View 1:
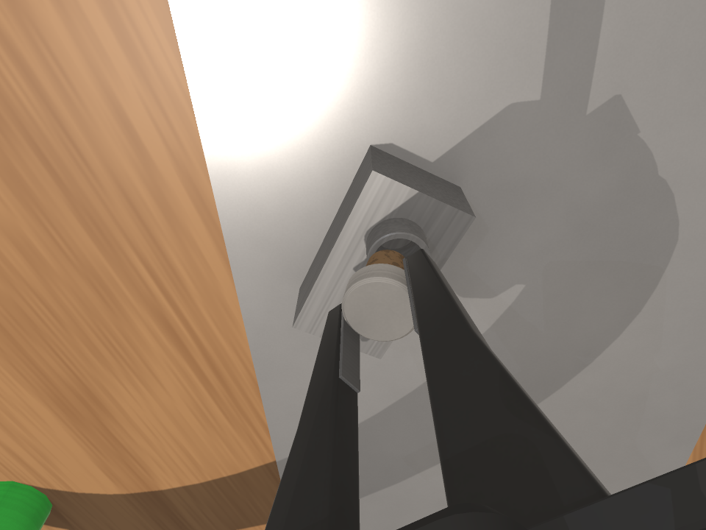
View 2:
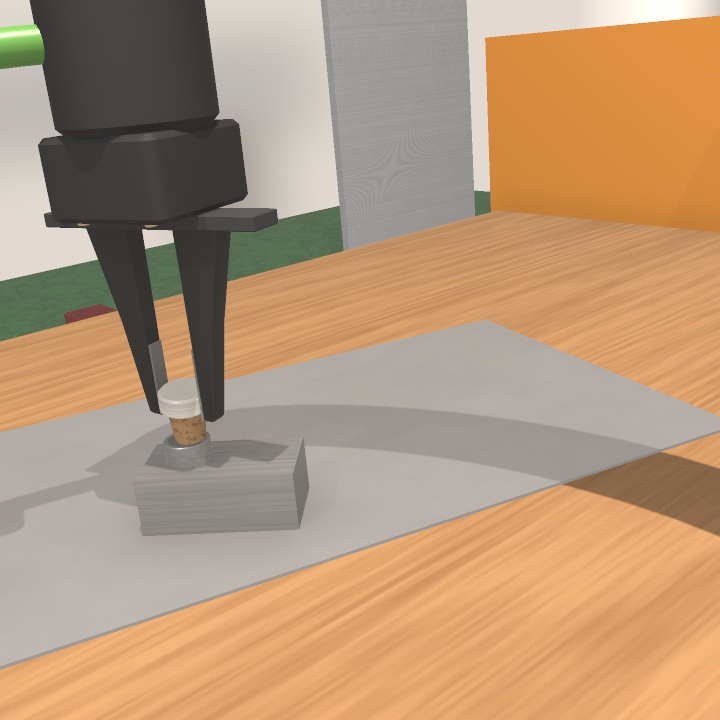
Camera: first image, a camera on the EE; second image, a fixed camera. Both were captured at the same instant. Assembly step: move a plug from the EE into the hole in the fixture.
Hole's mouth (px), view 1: (398, 261)
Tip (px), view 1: (388, 268)
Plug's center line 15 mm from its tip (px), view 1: (383, 294)
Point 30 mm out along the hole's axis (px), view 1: (407, 319)
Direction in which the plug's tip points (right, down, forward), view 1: [0.16, -0.50, 0.85]
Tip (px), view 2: (190, 435)
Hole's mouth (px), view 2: (186, 438)
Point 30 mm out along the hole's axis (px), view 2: (176, 375)
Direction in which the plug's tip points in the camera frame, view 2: [0.04, 0.88, 0.47]
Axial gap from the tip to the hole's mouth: 2 mm
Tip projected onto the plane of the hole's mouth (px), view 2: (191, 440)
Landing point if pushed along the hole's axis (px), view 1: (387, 264)

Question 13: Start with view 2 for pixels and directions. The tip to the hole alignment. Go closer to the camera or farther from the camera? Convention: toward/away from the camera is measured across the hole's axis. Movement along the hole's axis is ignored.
Farther

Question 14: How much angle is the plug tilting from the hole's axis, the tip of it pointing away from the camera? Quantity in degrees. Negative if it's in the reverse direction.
9

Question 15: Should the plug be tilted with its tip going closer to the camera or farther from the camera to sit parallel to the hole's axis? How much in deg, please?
9° closer

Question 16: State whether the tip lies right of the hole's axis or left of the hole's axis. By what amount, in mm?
2 mm right

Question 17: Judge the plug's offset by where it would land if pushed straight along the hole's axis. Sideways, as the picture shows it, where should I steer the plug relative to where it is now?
Further left
